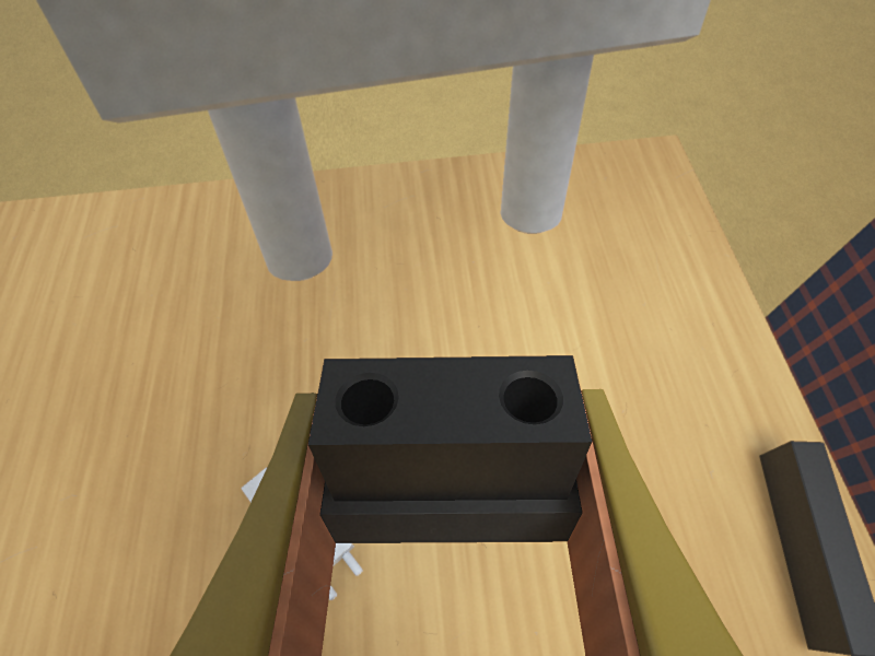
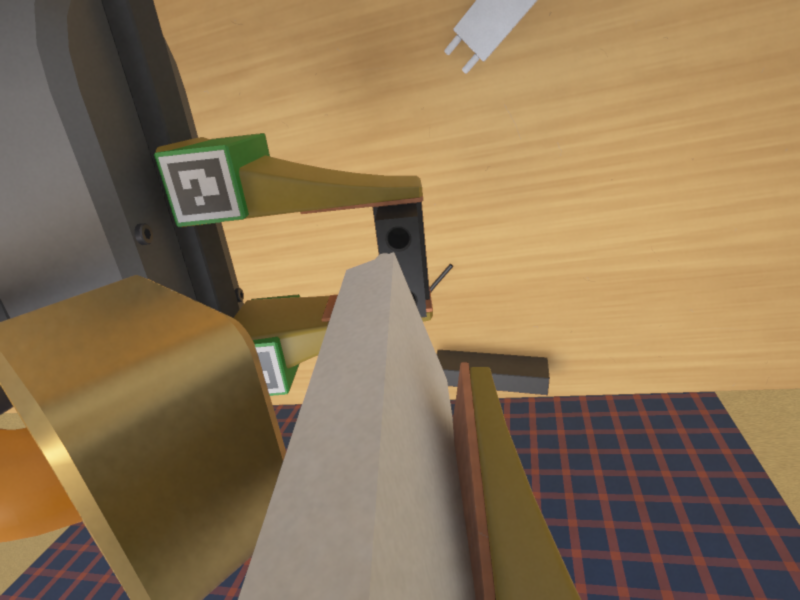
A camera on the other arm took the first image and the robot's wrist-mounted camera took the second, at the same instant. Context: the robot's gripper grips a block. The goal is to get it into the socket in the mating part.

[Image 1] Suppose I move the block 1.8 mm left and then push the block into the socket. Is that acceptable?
Not yet. That move goes the wrong way. Turn the block 15° clockwise, as seen from its tail end. Move the block 1.8 mm right. Then push it straight in.
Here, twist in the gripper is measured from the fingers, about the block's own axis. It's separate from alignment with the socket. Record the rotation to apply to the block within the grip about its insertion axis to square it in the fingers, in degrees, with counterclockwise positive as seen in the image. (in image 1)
-20°
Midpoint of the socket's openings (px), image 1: (448, 397)
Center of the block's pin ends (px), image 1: (420, 241)
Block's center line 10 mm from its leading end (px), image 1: (410, 100)
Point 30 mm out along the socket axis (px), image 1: (444, 102)
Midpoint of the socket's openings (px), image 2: (402, 271)
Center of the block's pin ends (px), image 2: (400, 297)
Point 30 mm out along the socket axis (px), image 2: (400, 328)
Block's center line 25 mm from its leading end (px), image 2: (398, 363)
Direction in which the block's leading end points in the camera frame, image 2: [0.01, -0.42, 0.91]
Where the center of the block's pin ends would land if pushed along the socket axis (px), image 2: (401, 264)
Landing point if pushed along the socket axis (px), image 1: (430, 398)
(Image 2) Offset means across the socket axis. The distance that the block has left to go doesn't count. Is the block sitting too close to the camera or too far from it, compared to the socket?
Too close
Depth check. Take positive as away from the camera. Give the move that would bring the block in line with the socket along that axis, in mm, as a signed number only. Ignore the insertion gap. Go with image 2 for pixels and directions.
+1.8
